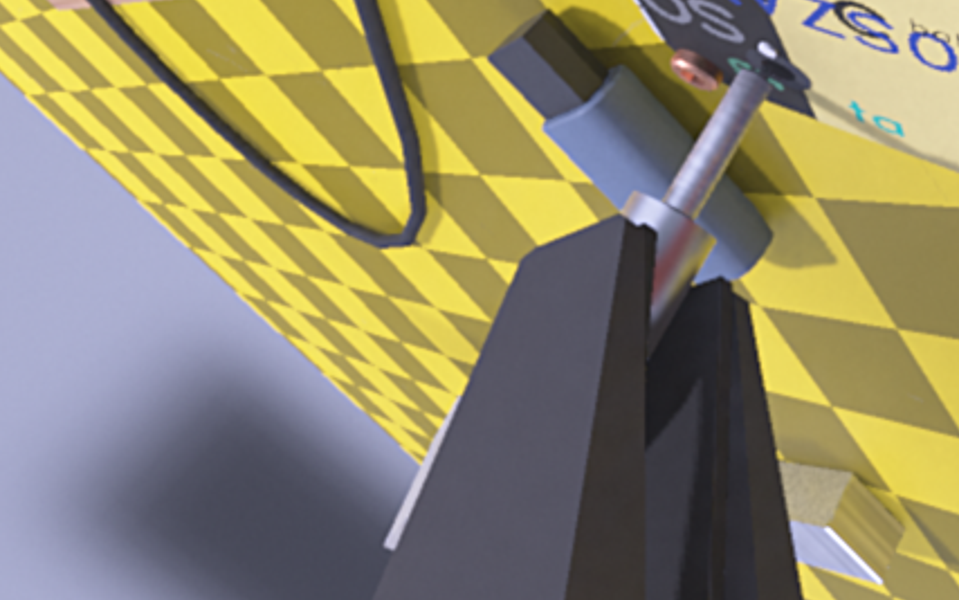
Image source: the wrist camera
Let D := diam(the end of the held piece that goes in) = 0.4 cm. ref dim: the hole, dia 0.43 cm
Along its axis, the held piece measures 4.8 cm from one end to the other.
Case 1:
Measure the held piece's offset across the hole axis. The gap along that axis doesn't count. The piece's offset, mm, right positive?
-1.7 mm
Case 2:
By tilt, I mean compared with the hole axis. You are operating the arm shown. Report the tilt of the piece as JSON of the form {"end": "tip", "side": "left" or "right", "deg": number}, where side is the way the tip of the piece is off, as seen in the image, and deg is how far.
{"end": "tip", "side": "right", "deg": 2}
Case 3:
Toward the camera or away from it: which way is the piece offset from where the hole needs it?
Away
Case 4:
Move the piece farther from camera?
No
